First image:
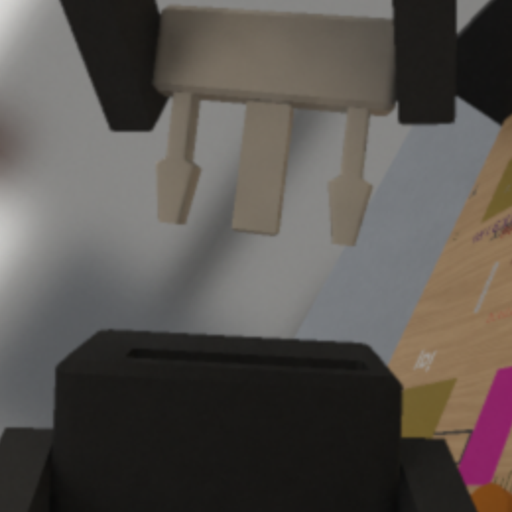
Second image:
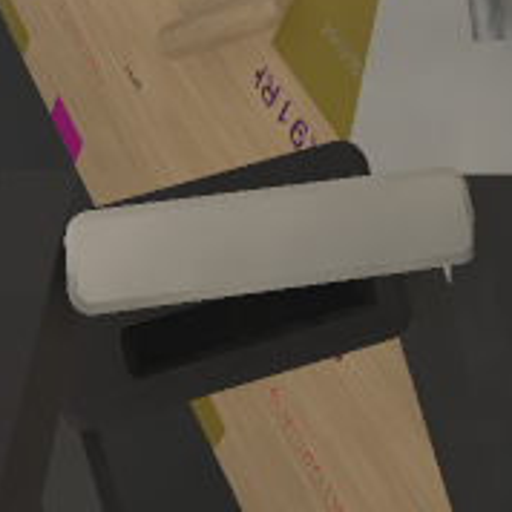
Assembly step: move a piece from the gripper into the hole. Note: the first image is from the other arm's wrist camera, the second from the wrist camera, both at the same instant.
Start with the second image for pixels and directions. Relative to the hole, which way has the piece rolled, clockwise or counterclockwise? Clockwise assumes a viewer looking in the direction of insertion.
Clockwise
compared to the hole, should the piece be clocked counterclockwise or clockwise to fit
counterclockwise
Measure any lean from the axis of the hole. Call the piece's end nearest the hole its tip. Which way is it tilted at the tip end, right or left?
left
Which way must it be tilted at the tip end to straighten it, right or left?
right
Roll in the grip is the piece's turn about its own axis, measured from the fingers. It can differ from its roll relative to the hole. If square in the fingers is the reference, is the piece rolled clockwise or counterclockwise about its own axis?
Counterclockwise
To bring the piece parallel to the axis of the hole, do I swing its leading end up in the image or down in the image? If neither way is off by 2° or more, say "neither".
neither
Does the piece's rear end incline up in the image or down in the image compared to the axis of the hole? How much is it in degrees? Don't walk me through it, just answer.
Up, 1°
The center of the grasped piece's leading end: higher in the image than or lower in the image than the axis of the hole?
Higher
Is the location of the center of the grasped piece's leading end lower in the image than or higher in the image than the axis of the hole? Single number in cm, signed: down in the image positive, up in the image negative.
-0.80
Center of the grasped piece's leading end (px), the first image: (255, 233)
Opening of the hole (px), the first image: (246, 359)
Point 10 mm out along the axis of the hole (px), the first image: (248, 295)
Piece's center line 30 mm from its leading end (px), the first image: (276, 57)
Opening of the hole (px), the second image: (249, 317)
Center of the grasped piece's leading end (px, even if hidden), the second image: (241, 254)
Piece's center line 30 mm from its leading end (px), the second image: (268, 240)
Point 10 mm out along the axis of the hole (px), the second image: (251, 320)
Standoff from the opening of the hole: 1.94 cm
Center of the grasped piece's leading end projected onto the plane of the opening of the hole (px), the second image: (239, 257)
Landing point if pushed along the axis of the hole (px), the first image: (250, 348)
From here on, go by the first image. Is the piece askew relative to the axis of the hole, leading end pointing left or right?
Left
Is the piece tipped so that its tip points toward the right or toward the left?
Its tip points toward the left.
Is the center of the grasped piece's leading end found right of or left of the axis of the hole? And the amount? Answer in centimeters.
Right, 0.07 cm
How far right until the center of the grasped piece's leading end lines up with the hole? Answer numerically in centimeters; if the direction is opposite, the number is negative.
-0.07
